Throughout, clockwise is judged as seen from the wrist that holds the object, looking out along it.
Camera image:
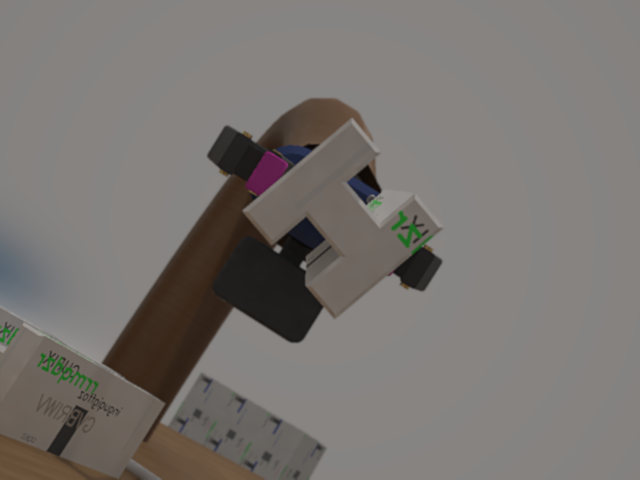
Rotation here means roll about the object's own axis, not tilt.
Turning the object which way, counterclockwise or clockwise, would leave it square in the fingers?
Clockwise
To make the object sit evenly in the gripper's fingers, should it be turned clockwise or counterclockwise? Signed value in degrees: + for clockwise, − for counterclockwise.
18
